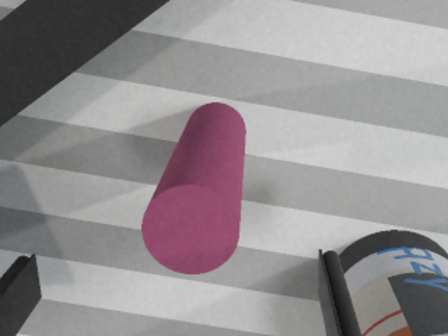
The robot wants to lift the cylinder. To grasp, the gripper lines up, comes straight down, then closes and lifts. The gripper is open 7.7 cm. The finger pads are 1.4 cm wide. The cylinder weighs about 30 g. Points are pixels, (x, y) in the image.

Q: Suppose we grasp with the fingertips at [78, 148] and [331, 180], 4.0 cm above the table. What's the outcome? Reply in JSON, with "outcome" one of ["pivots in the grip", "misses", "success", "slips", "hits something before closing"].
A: {"outcome": "success"}
